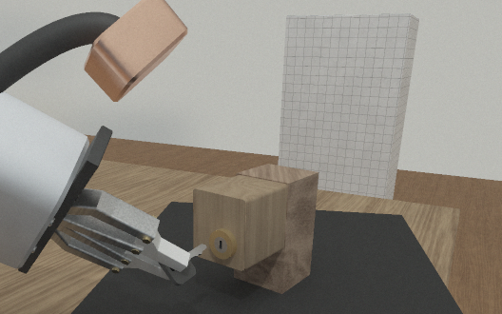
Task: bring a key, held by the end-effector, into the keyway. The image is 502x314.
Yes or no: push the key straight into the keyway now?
No. Tilt the key's back end 6 degrees toward the top of the picture and 8 degrees further from the camera, pivoting on its tip. Turn it 41 degrees clockwise, as seen from its back end. Shift the key 3.4 mm toward the bottom of the picture and 1.8 mm further from the camera. Then slide it straight in.
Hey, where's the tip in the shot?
(205, 246)
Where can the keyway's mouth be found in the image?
(220, 244)
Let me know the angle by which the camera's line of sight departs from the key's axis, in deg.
37 degrees
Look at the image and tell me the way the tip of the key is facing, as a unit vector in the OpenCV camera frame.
[0.46, -0.32, 0.83]
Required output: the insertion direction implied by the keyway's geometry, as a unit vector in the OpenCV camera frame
[0.61, -0.28, 0.74]
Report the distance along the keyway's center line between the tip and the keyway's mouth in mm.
16.7 mm
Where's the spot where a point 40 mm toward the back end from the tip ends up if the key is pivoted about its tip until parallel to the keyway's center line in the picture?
(164, 265)
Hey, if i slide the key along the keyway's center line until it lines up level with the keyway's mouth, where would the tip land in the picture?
(220, 239)
